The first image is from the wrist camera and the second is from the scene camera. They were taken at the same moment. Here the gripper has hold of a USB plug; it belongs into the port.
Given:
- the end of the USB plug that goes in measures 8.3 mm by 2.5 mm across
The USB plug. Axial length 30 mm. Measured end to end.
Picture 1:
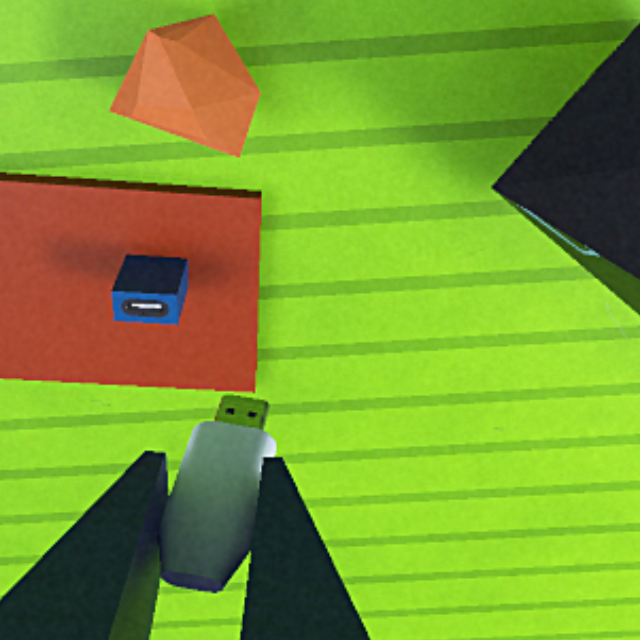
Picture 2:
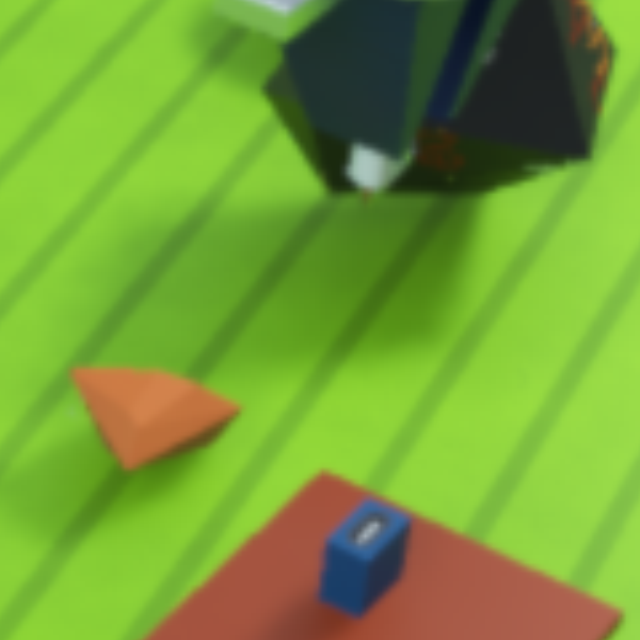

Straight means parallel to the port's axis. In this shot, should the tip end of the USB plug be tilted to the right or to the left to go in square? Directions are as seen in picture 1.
It should be tilted to the left.

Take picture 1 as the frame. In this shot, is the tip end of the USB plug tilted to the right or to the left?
It's tilted to the right.

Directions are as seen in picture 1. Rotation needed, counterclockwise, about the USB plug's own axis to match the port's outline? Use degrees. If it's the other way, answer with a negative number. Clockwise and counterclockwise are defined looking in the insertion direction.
-0.1

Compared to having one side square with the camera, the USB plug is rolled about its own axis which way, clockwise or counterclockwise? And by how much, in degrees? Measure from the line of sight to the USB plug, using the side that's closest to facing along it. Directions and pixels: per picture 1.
counterclockwise, 10.5°

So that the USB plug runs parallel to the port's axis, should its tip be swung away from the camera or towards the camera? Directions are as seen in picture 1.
away

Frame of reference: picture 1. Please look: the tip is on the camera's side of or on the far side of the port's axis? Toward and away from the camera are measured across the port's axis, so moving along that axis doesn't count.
camera's side
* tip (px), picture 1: (246,400)
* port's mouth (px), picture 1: (145,308)
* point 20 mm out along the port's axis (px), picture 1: (123,370)
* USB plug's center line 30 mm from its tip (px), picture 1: (191,581)
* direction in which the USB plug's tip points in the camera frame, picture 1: [0.14, -0.62, 0.77]
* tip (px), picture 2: (373,193)
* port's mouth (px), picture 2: (369,529)
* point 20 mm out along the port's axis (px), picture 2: (382,441)
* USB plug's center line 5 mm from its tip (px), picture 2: (378,173)
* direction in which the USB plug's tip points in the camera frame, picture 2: [-0.09, 0.63, 0.77]
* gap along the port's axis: 47 mm
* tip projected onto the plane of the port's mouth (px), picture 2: (344,401)
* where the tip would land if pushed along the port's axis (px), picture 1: (270,238)

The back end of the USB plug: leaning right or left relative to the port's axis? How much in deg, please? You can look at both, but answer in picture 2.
right, 3.3°
